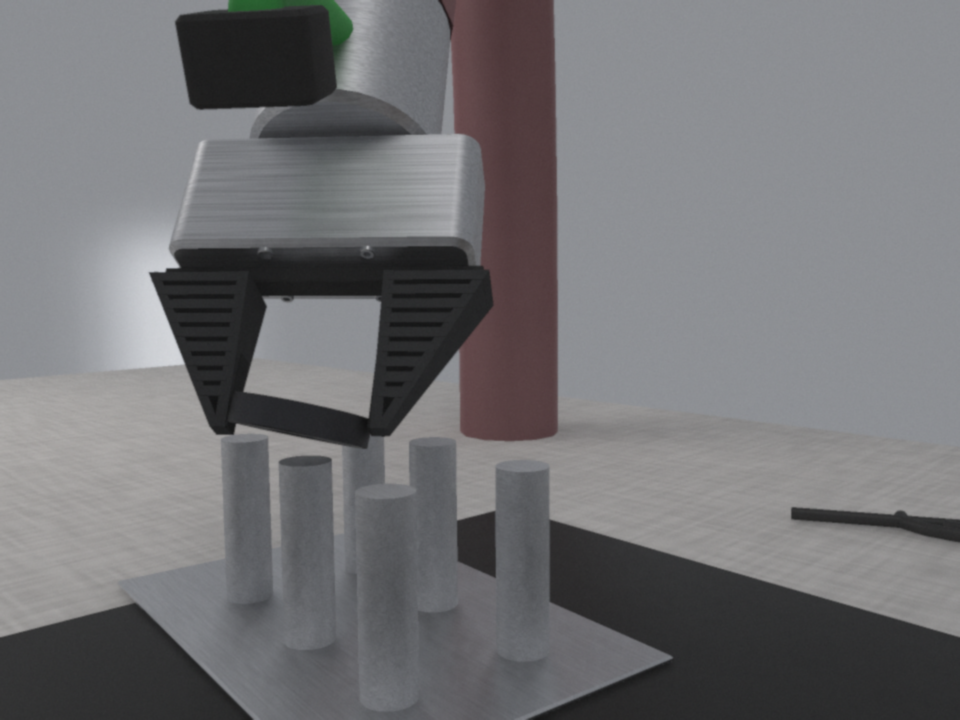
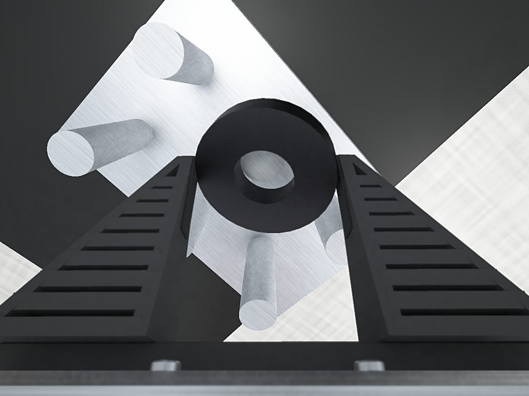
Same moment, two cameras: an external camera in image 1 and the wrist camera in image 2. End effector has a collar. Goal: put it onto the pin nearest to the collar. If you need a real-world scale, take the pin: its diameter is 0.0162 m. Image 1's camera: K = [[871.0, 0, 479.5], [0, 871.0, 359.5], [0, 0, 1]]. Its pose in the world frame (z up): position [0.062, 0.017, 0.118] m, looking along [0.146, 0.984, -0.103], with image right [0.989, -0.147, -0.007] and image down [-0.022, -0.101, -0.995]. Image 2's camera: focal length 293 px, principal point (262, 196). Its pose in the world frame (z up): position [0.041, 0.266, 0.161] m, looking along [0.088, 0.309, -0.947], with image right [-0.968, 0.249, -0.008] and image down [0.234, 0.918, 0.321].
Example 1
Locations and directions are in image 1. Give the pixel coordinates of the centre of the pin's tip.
(305, 460)
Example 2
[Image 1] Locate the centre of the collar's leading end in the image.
(298, 435)
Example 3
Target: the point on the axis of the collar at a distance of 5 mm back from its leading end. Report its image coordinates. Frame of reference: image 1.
(301, 419)
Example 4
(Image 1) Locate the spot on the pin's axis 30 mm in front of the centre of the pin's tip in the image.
(302, 364)
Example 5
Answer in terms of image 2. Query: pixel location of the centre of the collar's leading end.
(268, 164)
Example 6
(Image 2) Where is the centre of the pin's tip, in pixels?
(262, 159)
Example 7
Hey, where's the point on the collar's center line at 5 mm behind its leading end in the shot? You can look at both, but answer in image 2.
(265, 172)
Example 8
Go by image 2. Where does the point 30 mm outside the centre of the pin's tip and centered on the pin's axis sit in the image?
(261, 183)
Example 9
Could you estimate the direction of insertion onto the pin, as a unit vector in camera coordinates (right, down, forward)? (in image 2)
[0.01, -0.32, 0.95]
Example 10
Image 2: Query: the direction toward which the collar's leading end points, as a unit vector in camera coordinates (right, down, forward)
[0.18, -0.56, 0.81]
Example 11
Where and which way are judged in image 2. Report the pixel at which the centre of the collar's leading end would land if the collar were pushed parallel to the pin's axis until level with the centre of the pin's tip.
(268, 159)
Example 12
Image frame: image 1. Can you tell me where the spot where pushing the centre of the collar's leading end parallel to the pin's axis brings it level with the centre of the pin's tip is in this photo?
(299, 460)
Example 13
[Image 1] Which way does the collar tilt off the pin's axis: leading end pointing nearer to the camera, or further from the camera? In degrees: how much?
nearer, 12.1°
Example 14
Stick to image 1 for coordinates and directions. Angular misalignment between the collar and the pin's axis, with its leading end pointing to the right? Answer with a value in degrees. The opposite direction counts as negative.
-14.1
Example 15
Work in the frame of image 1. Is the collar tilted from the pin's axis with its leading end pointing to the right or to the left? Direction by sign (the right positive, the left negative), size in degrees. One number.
-14.1
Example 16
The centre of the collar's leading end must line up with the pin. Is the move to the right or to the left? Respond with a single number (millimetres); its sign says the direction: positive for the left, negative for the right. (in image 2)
2
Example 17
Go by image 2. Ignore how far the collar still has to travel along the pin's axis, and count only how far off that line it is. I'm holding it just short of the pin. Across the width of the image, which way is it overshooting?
To the right.
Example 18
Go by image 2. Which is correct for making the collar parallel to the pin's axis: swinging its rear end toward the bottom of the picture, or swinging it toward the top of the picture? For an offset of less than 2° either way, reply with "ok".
up
